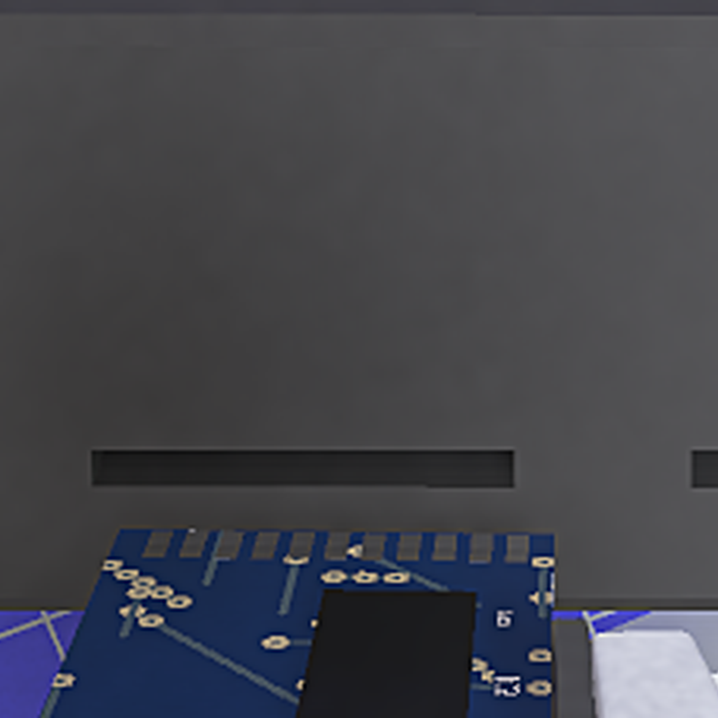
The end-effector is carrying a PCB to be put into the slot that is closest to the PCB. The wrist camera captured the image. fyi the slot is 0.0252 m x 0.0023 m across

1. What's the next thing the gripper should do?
Tilt the PCB's tail end 3° right, pivoting on its tip. Move the PCB 2.4 mm left and 0.5 mm to the near side. Then guide it straight in.
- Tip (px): (336, 543)
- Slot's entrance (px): (303, 468)
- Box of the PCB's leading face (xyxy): [120, 527, 554, 559]
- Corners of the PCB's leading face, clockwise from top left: (120, 527), (553, 532), (554, 559), (121, 554)
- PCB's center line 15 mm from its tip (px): (309, 666)
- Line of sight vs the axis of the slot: 23°
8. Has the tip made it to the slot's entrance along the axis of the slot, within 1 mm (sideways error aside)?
No
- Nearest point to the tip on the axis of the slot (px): (295, 530)
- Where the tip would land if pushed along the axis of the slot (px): (342, 481)
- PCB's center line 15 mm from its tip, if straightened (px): (325, 673)
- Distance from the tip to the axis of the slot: 2.4 mm
